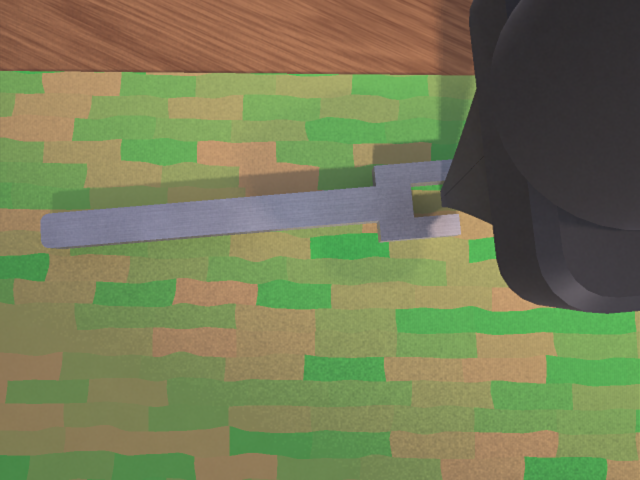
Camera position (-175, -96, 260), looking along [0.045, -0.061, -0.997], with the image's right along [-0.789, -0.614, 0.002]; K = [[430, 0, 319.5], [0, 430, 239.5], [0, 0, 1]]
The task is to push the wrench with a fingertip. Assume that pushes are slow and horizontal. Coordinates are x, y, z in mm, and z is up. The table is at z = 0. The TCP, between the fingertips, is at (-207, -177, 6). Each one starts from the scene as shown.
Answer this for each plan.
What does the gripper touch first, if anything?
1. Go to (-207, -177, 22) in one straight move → Nothing
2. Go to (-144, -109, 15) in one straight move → The wrench
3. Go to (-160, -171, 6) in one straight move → The wrench
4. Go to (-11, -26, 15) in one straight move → The wrench
